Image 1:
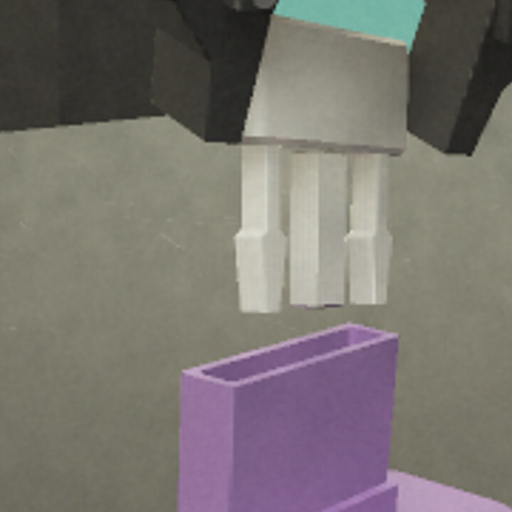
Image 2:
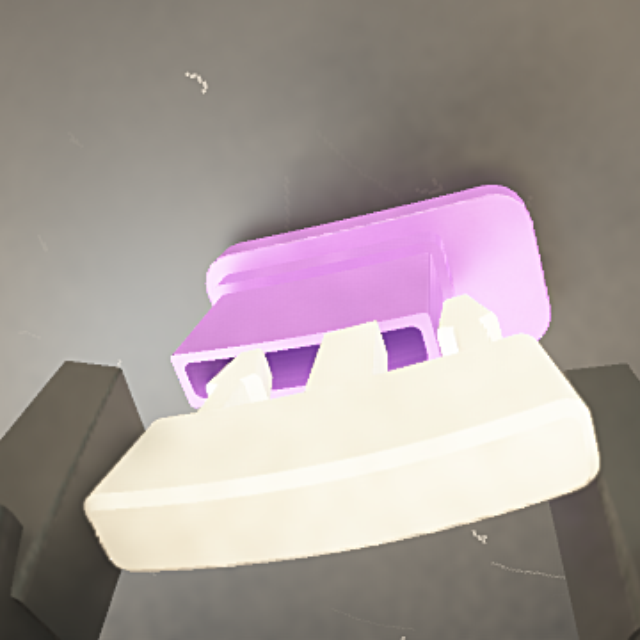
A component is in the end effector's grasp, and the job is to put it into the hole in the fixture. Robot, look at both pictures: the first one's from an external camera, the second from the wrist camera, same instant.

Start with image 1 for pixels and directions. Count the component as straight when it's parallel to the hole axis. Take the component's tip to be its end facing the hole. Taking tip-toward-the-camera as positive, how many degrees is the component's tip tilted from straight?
11 degrees
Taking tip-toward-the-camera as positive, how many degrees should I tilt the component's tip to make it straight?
-11 degrees
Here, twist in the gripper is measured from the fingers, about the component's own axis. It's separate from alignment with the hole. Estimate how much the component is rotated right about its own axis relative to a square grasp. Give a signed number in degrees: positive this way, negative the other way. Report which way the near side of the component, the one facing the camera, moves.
15
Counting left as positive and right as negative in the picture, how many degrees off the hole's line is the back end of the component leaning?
3°
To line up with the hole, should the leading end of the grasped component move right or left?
left
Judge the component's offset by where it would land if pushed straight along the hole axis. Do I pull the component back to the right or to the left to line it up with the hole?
left
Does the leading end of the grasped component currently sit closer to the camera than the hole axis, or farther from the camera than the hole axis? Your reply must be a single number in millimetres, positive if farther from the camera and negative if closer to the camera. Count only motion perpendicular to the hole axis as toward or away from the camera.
11.3
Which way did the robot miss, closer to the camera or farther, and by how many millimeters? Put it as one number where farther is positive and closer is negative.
+11.3 mm
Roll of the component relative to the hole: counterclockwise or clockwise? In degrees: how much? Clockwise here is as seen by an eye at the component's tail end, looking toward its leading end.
counterclockwise, 1 degree
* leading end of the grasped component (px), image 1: [317, 307]
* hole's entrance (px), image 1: [296, 352]
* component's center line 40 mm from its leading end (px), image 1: [320, 42]
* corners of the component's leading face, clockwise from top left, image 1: [238, 310], [360, 302], [387, 303], [267, 312]
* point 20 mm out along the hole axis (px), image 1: [304, 219]
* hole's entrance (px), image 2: [300, 367]
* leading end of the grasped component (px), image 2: [356, 343]
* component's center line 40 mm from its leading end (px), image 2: [327, 504]
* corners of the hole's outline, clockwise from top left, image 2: [181, 363], [419, 324], [430, 363], [196, 398]
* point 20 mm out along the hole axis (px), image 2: [265, 446]
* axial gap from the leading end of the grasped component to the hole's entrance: 4.4 mm
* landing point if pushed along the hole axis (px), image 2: [360, 329]
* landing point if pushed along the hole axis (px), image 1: [315, 334]
